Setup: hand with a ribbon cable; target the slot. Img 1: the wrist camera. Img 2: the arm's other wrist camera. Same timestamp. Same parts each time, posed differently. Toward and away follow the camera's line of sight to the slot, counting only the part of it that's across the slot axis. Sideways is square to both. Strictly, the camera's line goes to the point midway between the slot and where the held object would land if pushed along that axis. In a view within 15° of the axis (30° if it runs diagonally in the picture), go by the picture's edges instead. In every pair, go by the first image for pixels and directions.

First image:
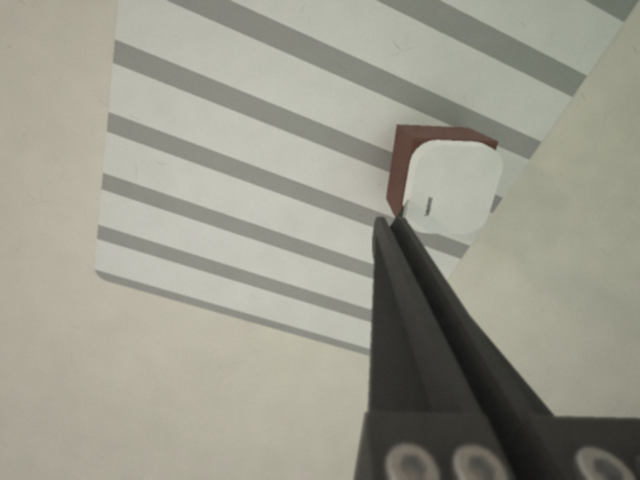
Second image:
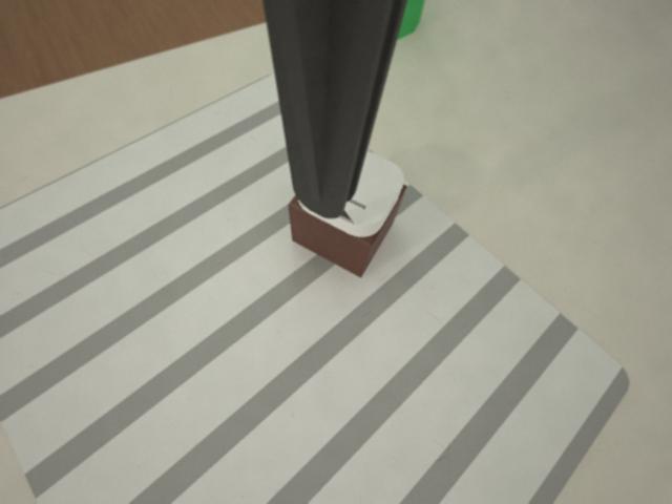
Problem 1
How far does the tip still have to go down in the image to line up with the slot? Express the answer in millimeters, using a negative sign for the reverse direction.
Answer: -0.1
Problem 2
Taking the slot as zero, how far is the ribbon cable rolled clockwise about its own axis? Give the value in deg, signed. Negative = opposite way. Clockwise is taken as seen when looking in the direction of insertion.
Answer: 0.0
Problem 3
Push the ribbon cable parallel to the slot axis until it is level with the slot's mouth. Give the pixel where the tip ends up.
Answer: [406, 207]
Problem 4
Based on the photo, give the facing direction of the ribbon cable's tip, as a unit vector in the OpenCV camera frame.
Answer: [0.41, -0.38, 0.83]

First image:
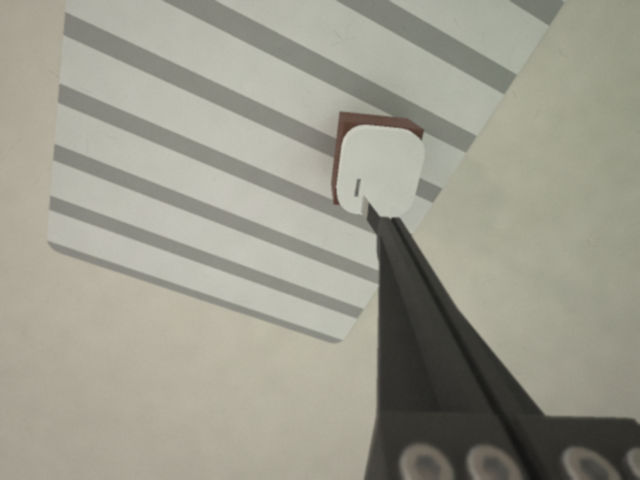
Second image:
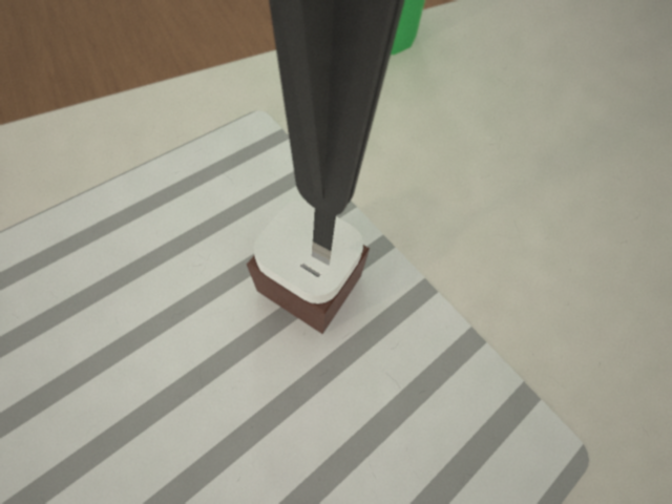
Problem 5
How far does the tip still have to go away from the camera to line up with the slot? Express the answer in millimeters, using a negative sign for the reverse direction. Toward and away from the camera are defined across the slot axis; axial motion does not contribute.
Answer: -4.0
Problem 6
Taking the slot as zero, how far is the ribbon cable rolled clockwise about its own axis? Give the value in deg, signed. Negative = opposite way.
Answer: -1.7
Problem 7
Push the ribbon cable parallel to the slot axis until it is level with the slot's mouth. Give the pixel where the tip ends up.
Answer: [360, 195]
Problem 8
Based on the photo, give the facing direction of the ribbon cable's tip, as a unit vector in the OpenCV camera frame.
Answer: [-0.14, -0.44, 0.89]

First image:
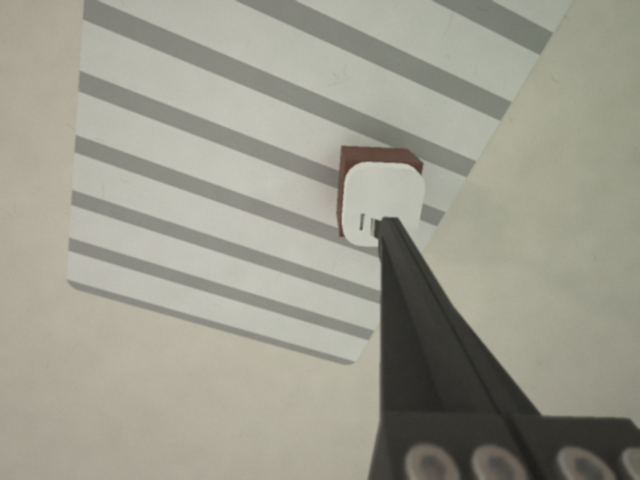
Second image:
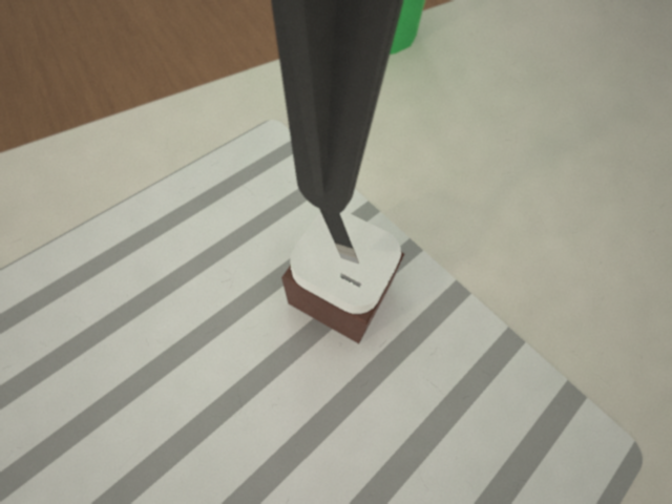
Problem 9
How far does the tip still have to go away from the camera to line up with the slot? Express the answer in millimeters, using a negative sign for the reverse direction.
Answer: 1.4
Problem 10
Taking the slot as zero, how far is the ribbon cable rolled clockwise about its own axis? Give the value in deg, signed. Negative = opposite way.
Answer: 0.0
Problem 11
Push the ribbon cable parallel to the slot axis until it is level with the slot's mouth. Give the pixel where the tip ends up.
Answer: [368, 217]
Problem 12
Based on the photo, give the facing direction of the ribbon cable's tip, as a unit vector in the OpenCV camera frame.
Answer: [-0.01, -0.12, 0.99]

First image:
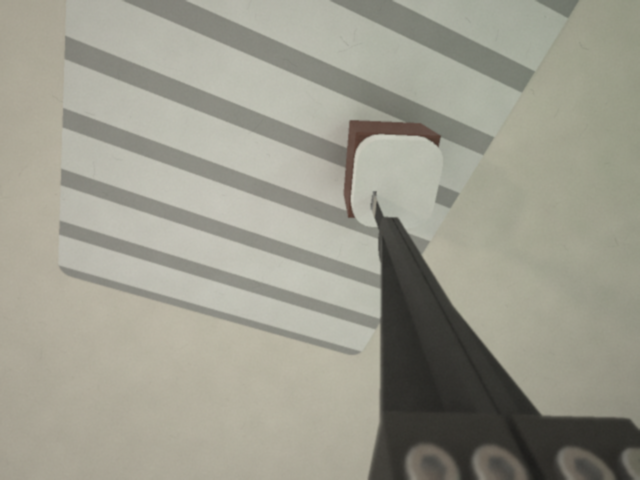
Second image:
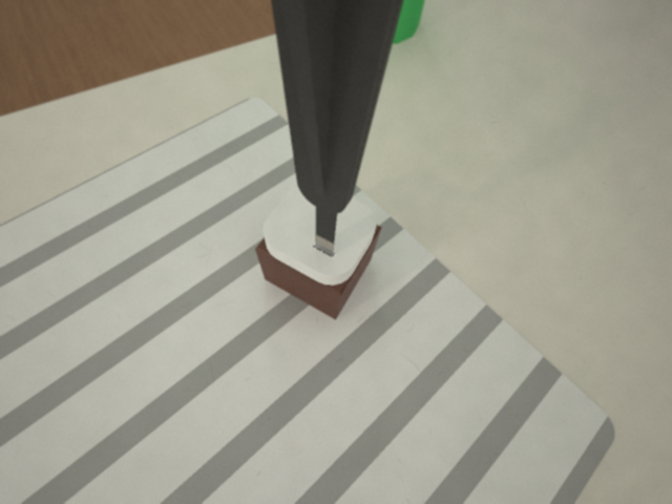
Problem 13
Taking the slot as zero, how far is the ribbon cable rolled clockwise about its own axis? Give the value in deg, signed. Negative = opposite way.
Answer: 0.0
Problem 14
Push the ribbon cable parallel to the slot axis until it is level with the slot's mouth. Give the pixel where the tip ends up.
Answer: [372, 201]
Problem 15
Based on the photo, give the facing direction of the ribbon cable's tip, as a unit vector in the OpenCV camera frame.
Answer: [-0.01, -0.47, 0.88]
